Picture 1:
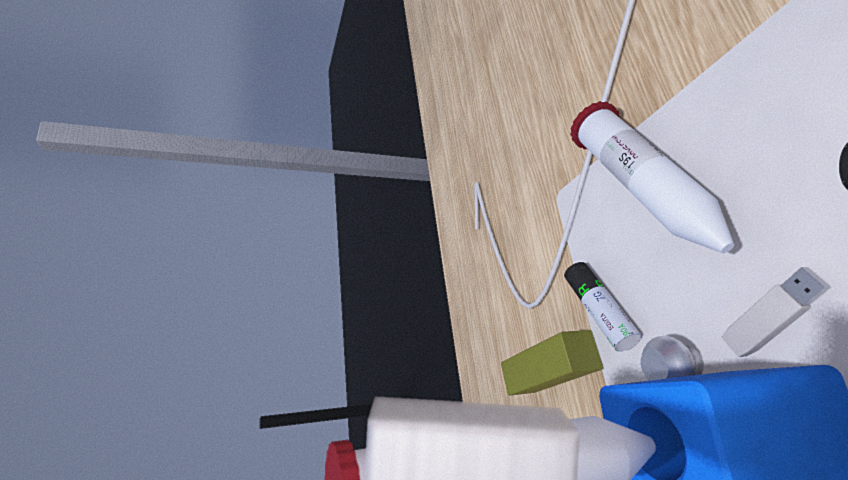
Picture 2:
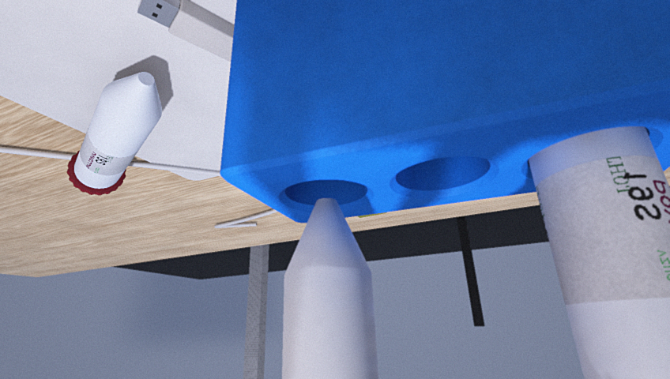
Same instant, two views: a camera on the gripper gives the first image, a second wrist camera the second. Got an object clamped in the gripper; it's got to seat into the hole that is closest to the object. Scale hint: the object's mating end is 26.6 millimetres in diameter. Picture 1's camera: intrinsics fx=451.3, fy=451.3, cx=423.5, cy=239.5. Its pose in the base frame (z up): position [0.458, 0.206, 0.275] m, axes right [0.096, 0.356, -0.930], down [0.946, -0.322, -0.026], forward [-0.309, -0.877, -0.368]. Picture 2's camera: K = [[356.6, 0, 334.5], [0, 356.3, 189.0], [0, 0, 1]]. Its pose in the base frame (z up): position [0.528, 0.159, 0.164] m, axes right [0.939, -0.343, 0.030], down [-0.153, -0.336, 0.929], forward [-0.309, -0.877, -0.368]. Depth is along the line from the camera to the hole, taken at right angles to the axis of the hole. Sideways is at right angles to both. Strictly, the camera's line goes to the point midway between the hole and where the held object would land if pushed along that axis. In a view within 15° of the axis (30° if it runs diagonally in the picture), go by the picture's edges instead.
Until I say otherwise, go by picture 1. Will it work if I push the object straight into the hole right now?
Yes. It's lined up and straight, so guide it straight in.
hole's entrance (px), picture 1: (650, 444)
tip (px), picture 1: (648, 444)
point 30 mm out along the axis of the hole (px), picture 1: (590, 455)
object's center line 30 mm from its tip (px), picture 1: (587, 456)
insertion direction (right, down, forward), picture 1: [0.93, 0.03, 0.37]
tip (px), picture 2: (326, 201)
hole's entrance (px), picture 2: (326, 198)
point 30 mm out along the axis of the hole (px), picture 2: (328, 291)
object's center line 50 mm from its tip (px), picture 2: (330, 370)
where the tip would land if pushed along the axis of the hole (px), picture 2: (326, 198)
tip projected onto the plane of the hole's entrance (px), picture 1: (650, 444)
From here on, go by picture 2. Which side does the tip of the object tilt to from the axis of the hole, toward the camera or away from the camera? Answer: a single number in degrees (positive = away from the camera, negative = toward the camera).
0
